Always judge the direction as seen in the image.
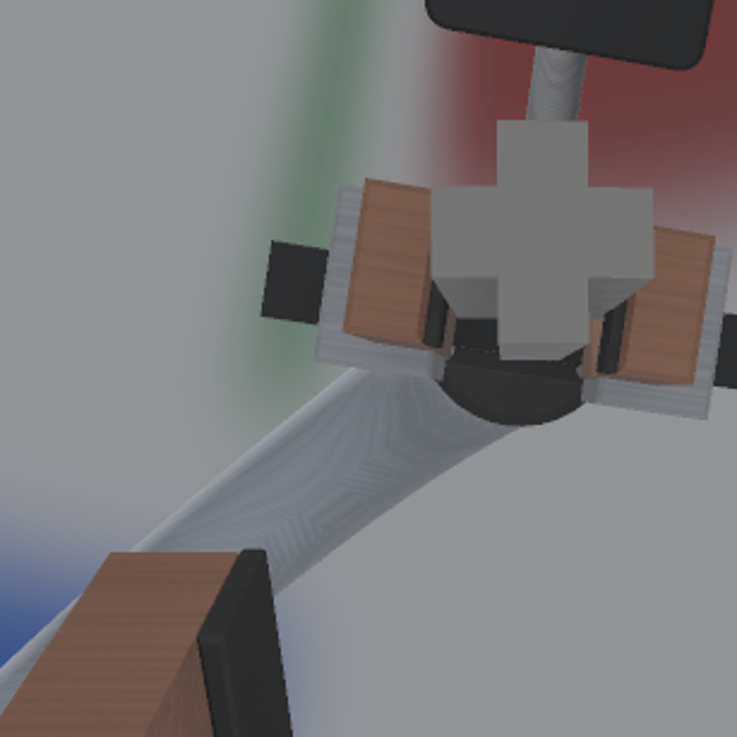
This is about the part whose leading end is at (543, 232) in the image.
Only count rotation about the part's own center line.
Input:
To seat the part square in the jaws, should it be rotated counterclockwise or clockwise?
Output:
clockwise
